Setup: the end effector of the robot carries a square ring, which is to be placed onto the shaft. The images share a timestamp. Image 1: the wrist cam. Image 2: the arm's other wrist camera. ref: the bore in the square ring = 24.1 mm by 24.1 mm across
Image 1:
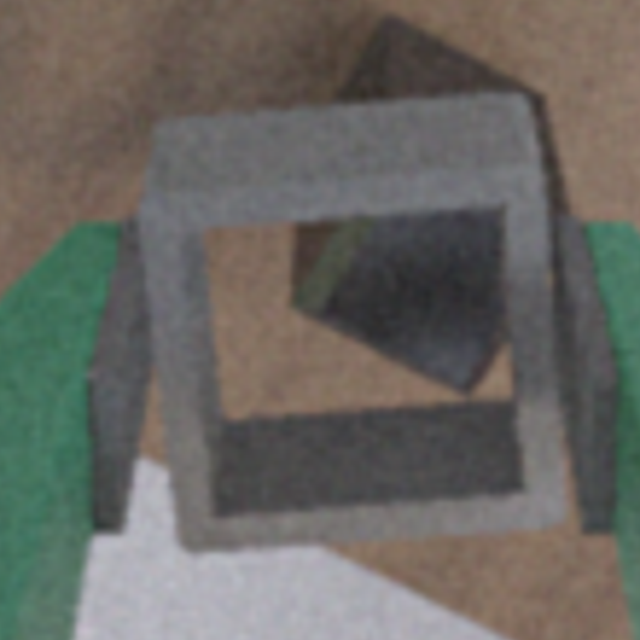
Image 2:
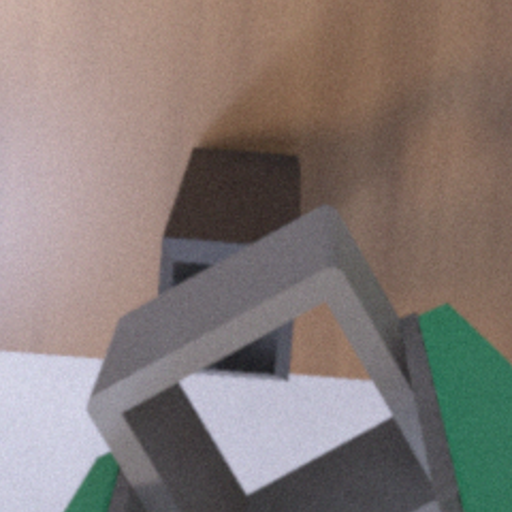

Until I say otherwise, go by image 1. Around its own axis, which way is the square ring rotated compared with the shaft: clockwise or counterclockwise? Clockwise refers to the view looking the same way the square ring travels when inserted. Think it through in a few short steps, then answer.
Across its leading end, its midline runs from (172, 290) to (539, 261)
Matched to the shaft, that would run from (193, 191) to (514, 358)
So it's rolled about 34° counterclockwise
Final answer: Counterclockwise
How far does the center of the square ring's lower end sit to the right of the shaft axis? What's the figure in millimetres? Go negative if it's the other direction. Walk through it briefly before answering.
Leading end at (355, 275), shaft at (432, 282)
Gap along the axis ≈ 7.9 mm
Pushed straight on, it lands at (355, 234)
Its miss has a component of 75.2 px left
Scale that way ≈ 11.71 px/mm
Offset = 75.2 / 11.71 = 6.4 mm
Final answer: -6.4
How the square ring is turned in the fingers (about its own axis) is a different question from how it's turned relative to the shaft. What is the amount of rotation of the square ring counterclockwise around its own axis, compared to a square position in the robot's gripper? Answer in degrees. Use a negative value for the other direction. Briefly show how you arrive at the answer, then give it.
Across its leading end, its midline runs from (172, 290) to (539, 261)
Square in the fingers, that would run from (171, 275) to (539, 275)
So it's rolled about 5° counterclockwise
Final answer: +5
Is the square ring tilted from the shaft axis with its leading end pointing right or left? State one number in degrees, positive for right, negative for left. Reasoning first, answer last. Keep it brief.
Leading end at (355, 275)
10 mm back along its center line: (355, 333)
If it were straight, that would be at (355, 333)
The difference has a component of 0.0 px right
At about 12.9 px/mm, that's 0.0 / 12.9 = 0.0 mm
Its tail end leans asin(0.0 / 10) = 0° that way
Final answer: 0
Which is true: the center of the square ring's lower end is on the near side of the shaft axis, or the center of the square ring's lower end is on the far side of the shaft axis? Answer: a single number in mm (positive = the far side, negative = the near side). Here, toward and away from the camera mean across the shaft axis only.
-4.7
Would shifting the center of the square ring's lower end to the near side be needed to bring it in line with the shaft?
No
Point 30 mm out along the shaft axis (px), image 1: (446, 466)
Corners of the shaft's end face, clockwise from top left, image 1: (402, 177), (546, 253), (462, 384), (319, 310)
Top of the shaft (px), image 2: (224, 318)
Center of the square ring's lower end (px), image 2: (283, 365)
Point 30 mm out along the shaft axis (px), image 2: (196, 496)
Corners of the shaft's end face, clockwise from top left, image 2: (173, 261), (283, 270), (274, 375), (165, 366)
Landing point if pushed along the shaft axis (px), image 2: (285, 327)
